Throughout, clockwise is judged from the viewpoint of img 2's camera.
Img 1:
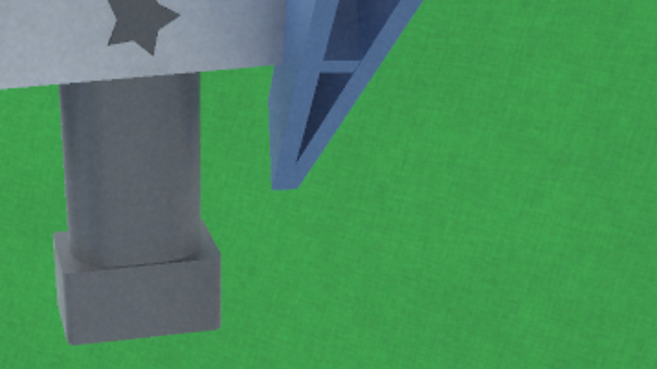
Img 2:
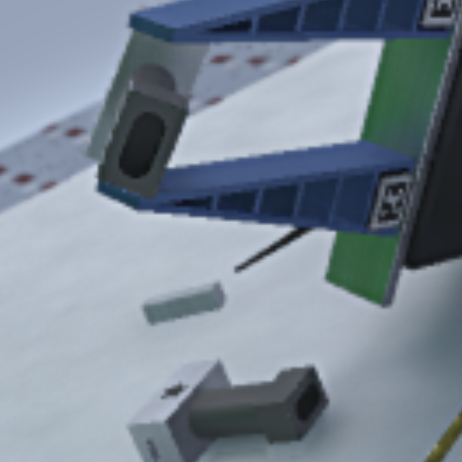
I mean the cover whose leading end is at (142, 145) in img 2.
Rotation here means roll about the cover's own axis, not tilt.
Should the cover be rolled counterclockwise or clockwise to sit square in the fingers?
Counterclockwise
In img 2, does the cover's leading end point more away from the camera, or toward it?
Toward
